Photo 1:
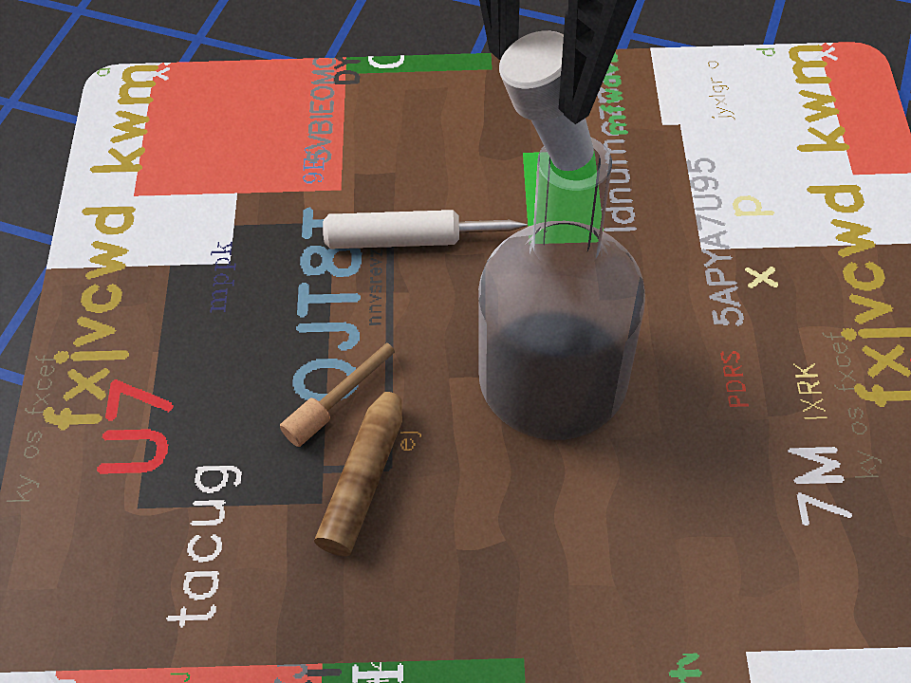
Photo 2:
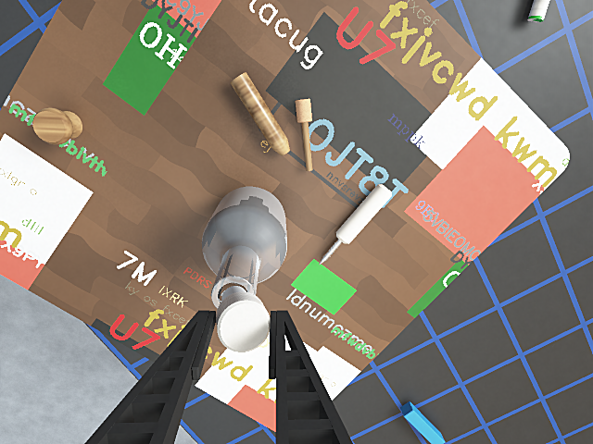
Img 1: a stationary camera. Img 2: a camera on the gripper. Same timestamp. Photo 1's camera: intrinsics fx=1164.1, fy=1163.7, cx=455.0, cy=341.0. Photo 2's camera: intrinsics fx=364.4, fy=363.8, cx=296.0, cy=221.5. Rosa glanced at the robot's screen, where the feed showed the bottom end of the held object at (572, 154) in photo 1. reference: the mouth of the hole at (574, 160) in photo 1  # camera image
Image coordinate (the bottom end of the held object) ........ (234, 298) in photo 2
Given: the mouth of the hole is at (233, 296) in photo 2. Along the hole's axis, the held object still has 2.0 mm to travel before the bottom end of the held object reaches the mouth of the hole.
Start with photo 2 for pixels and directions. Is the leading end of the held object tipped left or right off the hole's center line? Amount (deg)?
Left, 9°

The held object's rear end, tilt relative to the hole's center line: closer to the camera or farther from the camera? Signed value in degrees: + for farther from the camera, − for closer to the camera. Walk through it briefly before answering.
Leading end at (234, 298)
30 mm back along its center line: (242, 320)
If it were straight, that would be at (226, 339)
The difference has a component of 18.9 px closer to the camera
At about 2.31 px/mm, that's 18.9 / 2.31 = 8.2 mm
Its rear end leans asin(8.2 / 30) = 16° that way, so its leading end points farther from the camera
So: -16

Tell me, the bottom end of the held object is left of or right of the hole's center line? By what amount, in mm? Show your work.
Leading end at (234, 298), hole at (233, 296)
Gap along the axis ≈ 2.0 mm
Pushed straight in, it lands at (235, 296)
Its miss has a component of 2.1 px right
Scale that way ≈ 2.21 px/mm
Offset = 2.1 / 2.21 = 1.0 mm
So: Right, 1.0 mm

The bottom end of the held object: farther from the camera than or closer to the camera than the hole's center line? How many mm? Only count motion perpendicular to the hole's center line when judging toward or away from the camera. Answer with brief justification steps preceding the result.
Photo 2: leading end at (234, 298), hole at (233, 296)
Photo 1: leading end at (572, 154), hole at (574, 160)
Let g be the gap along the axis, d the offset away from photo 2's camera, and s the offset to the right in photo 2
s ≈ 0.9 mm
In photo 2 it looks 0.7 mm out along the axis: 0.5 g + 0.86 d = 0.7
In photo 1 it looks -0.8 mm across the axis (right is positive): 0.83 d - 0.56 s = -0.8
Solving: g = 2.0 mm, d = -0.4 mm
So: Closer, 0.4 mm
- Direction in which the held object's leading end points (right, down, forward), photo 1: [0.33, 0.52, 0.79]
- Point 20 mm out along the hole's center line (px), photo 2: (227, 321)
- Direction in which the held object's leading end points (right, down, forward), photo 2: [-0.26, -0.07, 0.96]
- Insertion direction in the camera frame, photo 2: [-0.05, -0.31, 0.95]
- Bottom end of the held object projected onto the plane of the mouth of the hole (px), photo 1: (572, 158)

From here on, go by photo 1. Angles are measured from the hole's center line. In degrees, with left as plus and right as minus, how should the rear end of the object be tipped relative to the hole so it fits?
-18°

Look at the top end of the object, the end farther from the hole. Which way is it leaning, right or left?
Left

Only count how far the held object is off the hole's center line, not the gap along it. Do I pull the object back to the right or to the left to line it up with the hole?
right
